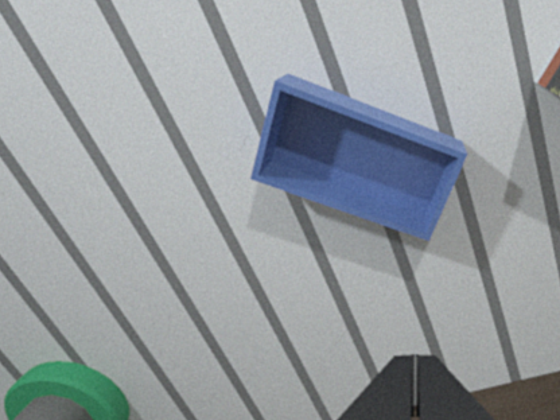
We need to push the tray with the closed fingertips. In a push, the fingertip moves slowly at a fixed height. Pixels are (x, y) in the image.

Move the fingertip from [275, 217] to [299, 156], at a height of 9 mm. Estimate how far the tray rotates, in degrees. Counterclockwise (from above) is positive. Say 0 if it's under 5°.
-20
